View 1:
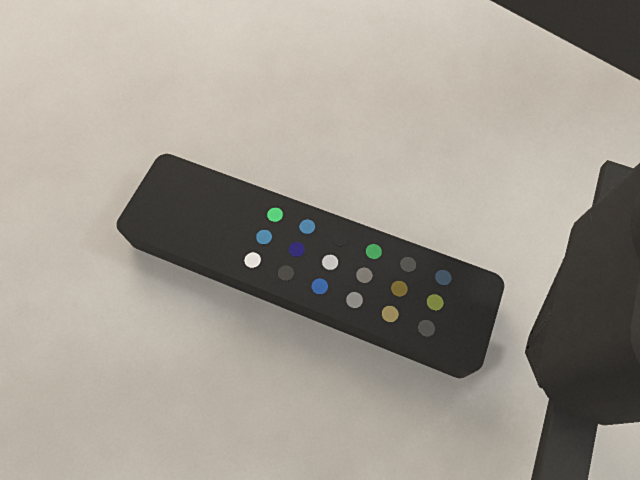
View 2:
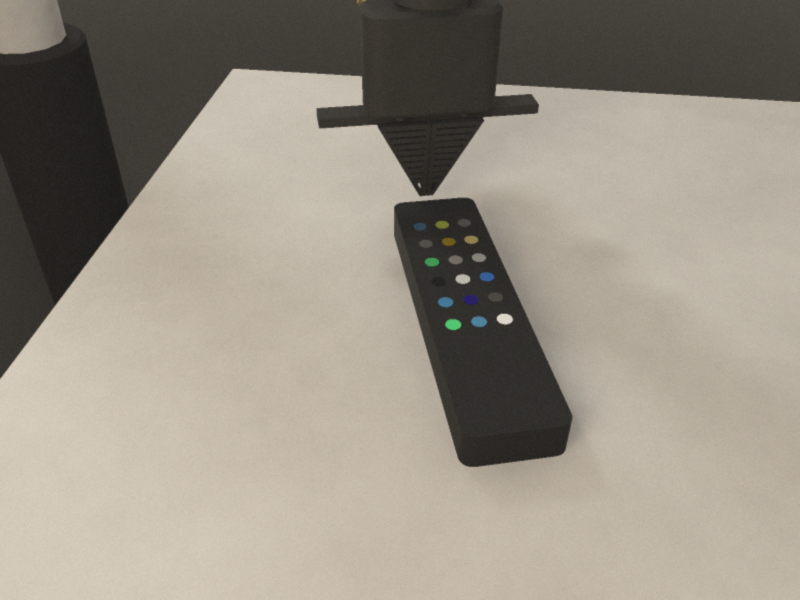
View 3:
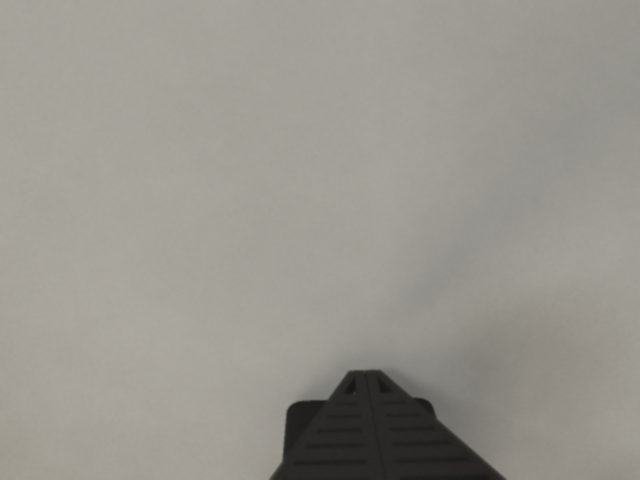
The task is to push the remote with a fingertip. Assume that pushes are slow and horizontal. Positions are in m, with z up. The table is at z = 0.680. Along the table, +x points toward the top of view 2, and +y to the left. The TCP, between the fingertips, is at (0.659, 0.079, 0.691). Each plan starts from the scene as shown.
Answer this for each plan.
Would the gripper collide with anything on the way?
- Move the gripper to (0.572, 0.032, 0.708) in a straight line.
Yes.
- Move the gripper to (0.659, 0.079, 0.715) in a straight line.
No.
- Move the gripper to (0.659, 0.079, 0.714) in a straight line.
No.
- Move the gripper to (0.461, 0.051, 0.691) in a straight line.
Yes.
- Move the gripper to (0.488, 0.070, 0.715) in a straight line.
Yes.
